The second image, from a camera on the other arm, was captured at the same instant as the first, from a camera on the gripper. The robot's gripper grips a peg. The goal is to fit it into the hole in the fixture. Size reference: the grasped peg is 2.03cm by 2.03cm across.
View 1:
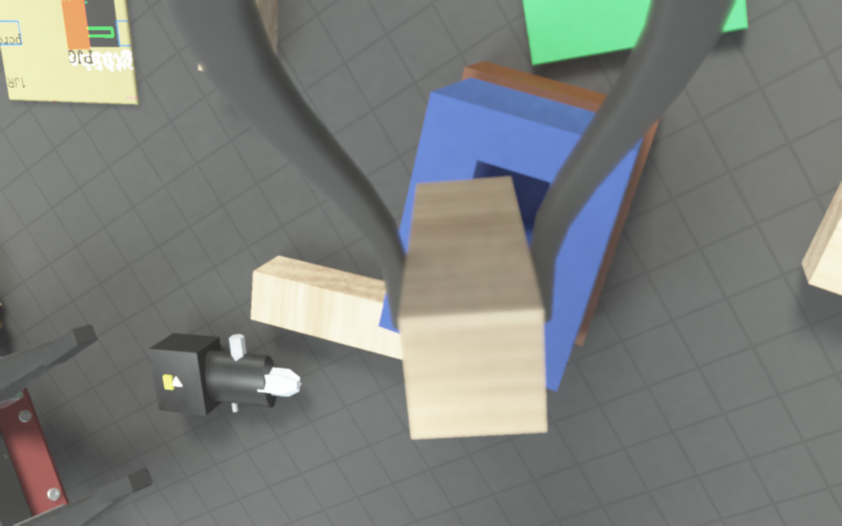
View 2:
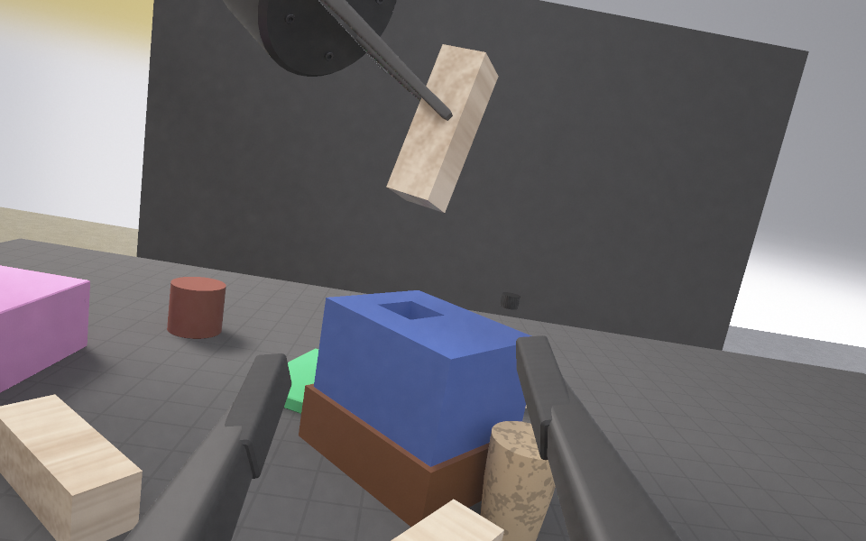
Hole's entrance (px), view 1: [503, 207]
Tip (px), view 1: [466, 224]
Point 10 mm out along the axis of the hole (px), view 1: [495, 216]
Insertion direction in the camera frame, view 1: [0.32, -0.30, 0.90]
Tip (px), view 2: [416, 200]
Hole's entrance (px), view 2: [411, 309]
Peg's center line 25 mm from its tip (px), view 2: [437, 146]
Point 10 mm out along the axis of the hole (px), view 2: [414, 287]
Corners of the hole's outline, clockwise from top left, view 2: [377, 304], [411, 301], [444, 315], [410, 319]
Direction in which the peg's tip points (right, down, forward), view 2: [-0.36, 0.93, -0.02]
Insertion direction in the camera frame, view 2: [-0.17, 0.97, 0.20]
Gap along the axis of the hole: 47 mm
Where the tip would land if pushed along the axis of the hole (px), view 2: [398, 304]
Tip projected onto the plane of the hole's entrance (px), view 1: [512, 179]

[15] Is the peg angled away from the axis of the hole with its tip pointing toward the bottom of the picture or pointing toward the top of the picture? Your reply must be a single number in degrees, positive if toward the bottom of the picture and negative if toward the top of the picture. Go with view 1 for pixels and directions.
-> -4

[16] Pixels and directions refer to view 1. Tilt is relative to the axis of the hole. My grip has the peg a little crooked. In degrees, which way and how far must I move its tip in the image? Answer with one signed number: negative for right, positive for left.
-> -16°

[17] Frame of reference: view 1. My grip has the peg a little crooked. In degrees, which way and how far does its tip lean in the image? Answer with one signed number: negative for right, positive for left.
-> 16°

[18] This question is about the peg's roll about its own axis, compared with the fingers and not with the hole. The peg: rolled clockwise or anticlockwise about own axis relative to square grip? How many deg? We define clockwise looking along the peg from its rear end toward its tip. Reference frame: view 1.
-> Anticlockwise, 1 degree

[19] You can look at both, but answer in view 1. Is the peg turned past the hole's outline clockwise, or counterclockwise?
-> counterclockwise

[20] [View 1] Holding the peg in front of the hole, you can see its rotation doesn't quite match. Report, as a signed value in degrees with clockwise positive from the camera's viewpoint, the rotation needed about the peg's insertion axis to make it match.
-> +17 degrees

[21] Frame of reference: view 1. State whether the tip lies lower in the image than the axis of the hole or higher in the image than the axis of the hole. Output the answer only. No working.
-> Higher
